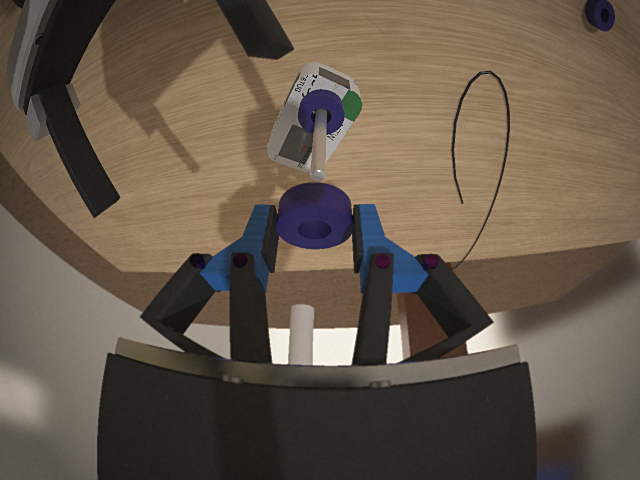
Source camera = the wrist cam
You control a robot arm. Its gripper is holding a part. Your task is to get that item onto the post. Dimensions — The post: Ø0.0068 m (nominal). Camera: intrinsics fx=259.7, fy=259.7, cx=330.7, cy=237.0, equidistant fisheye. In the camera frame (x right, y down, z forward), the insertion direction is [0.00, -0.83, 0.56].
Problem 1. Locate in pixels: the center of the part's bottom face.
(315, 206)

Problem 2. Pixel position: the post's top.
(317, 176)

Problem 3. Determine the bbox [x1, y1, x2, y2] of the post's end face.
[311, 171, 324, 181]

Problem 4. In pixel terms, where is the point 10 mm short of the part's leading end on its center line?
(314, 228)

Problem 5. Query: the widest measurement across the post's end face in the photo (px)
13 px

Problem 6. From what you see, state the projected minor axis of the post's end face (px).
9 px

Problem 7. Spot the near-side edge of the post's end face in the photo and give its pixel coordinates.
(317, 171)

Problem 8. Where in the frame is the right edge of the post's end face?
(324, 176)

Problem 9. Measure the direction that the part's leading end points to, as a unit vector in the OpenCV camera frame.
[-0.02, -0.85, 0.53]

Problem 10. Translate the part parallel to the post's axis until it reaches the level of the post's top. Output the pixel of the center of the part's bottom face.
(317, 171)

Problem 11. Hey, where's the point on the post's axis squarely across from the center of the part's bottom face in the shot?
(315, 211)

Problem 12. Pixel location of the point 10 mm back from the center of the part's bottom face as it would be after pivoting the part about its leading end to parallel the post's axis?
(314, 228)

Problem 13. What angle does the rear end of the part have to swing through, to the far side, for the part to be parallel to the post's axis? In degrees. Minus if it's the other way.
-1.7

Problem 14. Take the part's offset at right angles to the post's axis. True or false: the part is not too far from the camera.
True

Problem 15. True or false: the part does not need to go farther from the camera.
False
